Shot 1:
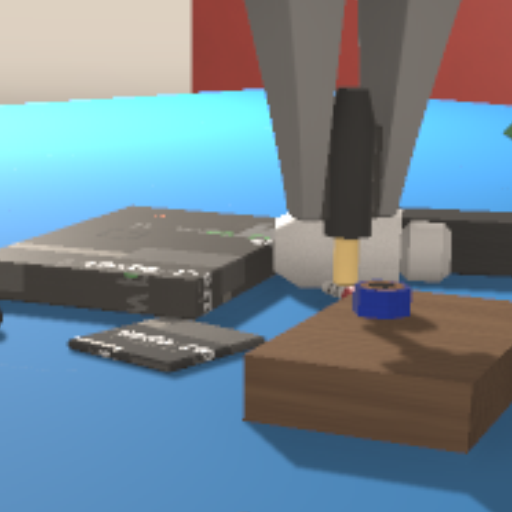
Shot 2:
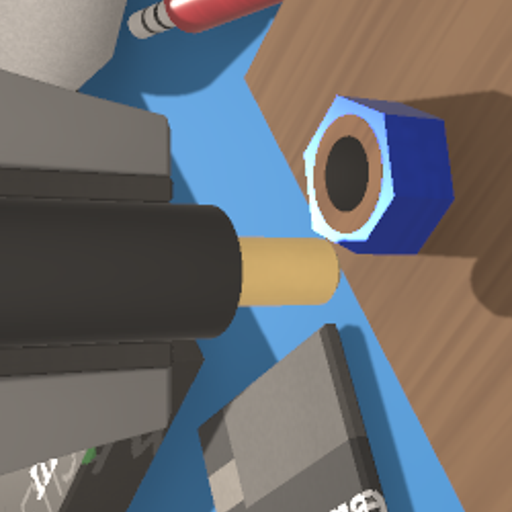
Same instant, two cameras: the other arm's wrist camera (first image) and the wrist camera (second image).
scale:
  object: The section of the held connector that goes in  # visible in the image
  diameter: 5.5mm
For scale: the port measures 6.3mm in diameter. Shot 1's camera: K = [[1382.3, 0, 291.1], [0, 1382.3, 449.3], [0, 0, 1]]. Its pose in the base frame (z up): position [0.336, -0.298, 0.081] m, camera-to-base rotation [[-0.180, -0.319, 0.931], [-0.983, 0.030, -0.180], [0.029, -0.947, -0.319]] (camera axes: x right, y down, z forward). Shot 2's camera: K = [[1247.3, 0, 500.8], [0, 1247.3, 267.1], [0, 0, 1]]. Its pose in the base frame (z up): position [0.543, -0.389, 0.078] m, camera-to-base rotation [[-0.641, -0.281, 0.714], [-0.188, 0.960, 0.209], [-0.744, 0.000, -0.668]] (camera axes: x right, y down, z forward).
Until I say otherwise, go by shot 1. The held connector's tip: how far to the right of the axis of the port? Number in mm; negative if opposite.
-8

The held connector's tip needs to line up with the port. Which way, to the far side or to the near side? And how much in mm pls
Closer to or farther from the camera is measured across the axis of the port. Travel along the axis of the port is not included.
Far side, 2 mm
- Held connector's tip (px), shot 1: (345, 285)
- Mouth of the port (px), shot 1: (382, 285)
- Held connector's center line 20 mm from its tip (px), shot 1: (348, 192)
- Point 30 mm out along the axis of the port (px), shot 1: (389, 146)
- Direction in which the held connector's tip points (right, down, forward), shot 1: [-0.03, 0.95, 0.32]
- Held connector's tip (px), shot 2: (327, 271)
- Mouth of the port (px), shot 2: (346, 174)
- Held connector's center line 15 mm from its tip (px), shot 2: (160, 271)
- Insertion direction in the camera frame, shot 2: [0.74, 0.00, 0.67]
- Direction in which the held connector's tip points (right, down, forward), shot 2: [0.74, 0.00, 0.67]
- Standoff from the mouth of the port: 0 mm
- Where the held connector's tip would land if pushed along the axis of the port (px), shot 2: (329, 271)
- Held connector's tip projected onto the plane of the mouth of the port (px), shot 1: (344, 285)

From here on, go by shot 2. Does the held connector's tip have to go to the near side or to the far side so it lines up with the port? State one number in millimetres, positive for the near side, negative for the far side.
+2

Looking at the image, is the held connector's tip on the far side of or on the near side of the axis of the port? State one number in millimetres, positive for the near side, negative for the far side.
-2
